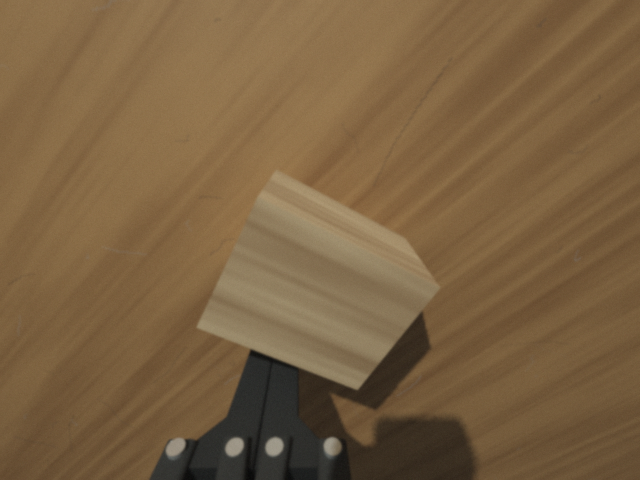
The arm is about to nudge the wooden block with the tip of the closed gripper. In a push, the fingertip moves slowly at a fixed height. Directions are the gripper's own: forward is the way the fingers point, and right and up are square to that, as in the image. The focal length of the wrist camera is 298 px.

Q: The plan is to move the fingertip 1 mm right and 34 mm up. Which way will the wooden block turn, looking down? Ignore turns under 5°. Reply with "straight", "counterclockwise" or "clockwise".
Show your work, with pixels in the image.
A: The push goes from [276, 359] to [275, 288].
In the image, it goes mostly up.
The center of mass is at [315, 275]. Projected to the push's height, it's at [315, 269].
The push's line passes left of the center of mass.
Pushing up, left of the center of mass, turns it clockwise.
Answer: clockwise
